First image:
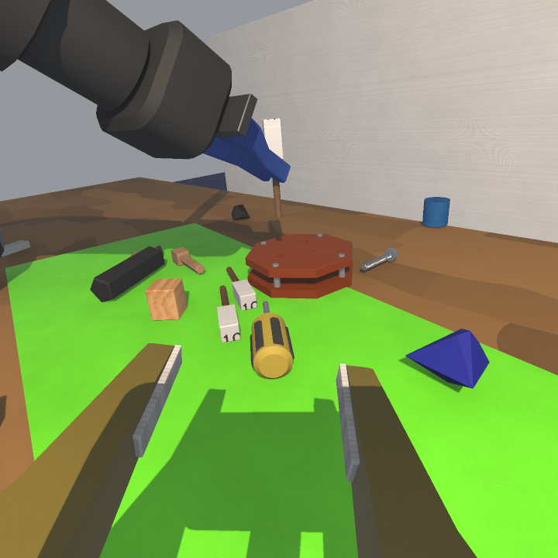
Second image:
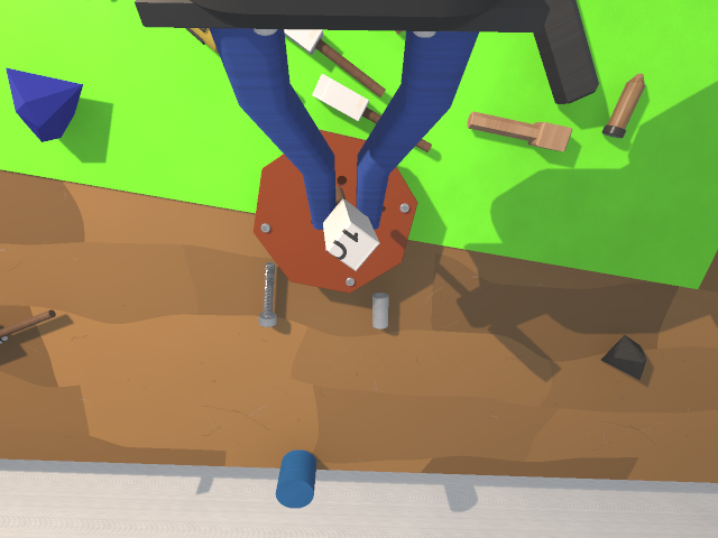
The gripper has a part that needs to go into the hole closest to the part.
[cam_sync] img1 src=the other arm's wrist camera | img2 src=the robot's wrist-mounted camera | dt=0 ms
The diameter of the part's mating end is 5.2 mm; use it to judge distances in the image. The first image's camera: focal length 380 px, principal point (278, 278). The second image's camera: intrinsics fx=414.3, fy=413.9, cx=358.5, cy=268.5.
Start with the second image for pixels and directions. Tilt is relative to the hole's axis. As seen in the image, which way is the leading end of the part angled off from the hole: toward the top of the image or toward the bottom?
top
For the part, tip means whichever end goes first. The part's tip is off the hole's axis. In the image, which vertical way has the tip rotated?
Up
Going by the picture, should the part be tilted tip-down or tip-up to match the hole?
tip-down
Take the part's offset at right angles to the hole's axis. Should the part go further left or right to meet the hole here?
right
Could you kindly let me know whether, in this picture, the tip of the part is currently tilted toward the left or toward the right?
The tip is tilted toward the left.
